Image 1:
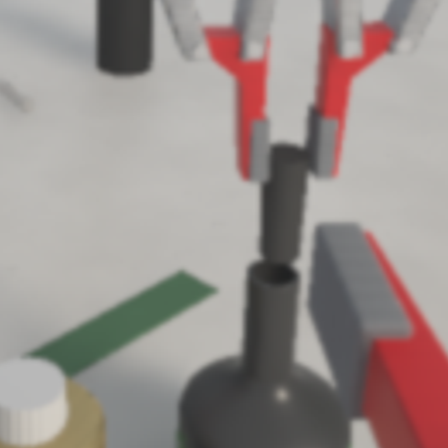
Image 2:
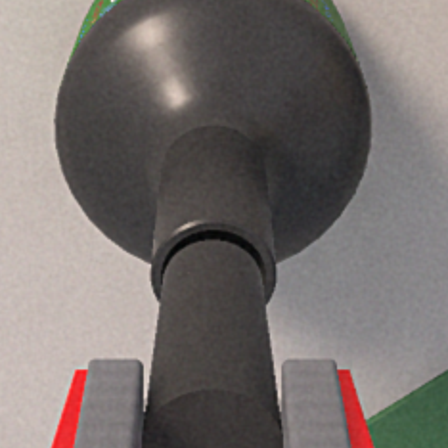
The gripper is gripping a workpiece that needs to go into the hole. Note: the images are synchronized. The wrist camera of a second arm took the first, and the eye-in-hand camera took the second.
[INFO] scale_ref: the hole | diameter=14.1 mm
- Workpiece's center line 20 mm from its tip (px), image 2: (212, 374)
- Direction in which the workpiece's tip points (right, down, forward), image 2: [0.00, -0.35, 0.94]
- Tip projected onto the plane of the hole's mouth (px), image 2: (212, 250)
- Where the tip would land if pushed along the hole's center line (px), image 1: (277, 279)
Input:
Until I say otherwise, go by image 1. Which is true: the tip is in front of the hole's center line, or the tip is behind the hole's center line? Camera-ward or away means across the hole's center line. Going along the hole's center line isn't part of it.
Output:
In front
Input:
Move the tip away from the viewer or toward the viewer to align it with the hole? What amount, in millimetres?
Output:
3.8 mm away
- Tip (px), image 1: (279, 252)
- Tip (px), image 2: (212, 284)
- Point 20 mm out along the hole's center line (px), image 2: (213, 359)
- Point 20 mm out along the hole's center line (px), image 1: (277, 215)
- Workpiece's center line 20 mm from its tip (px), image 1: (283, 193)
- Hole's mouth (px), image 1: (273, 272)
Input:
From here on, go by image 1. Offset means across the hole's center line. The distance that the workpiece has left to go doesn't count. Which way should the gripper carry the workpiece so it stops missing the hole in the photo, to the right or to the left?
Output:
It should carry it to the left.
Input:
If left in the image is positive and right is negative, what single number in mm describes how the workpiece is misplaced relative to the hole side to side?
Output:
-1.3 mm
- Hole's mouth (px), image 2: (213, 277)
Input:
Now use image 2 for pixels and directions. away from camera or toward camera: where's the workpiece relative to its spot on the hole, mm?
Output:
toward camera, 4.0 mm
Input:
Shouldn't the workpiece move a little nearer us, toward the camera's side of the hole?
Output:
No
